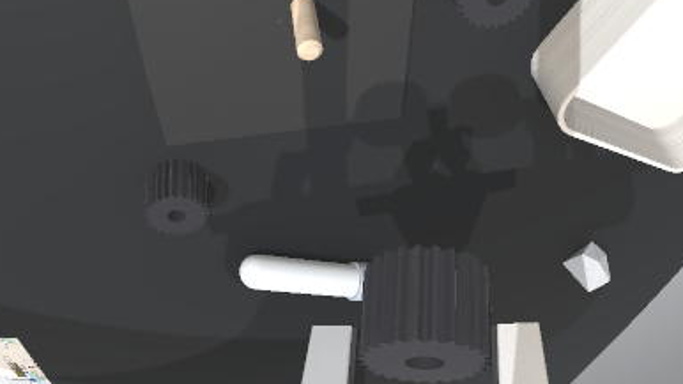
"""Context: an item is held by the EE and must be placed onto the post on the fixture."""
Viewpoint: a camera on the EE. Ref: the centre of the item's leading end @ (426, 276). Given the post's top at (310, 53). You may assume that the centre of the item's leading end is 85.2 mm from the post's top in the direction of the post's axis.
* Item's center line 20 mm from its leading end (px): (424, 360)
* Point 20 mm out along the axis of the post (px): (317, 95)
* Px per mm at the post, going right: 3.2
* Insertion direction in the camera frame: [-0.27, -0.75, 0.60]
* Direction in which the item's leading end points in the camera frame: [0.00, -0.79, 0.61]
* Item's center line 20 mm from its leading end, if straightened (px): (450, 356)
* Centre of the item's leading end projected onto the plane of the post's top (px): (360, 41)

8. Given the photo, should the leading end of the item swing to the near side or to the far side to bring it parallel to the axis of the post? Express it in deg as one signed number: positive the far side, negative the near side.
1

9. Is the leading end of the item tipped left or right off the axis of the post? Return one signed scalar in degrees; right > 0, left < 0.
16

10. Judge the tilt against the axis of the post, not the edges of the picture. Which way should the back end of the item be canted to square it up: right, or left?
It should be canted right.
